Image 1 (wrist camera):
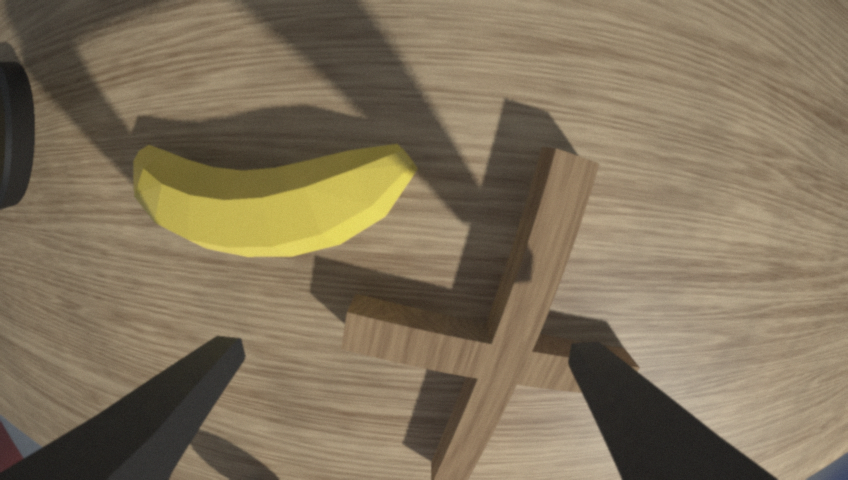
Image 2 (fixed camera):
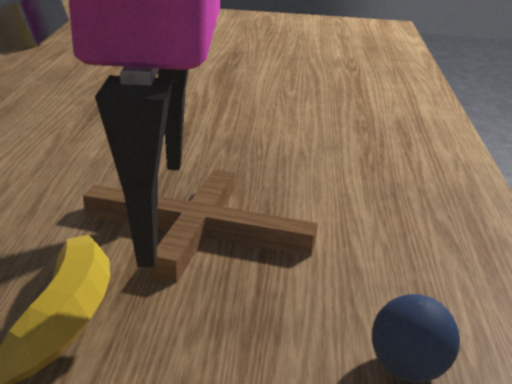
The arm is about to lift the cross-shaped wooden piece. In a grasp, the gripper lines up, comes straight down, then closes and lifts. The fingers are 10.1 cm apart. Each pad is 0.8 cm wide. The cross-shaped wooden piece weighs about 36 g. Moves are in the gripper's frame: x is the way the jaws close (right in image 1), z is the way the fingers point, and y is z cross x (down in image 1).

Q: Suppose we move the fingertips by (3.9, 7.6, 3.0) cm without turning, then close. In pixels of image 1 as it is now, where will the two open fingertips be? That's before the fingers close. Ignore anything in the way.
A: (386, 450) and (593, 439)

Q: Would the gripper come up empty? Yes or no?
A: No

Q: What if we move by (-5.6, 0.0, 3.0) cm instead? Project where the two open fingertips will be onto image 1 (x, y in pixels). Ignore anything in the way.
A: (165, 298) and (391, 310)

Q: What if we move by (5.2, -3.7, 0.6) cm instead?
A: (404, 226) and (712, 230)
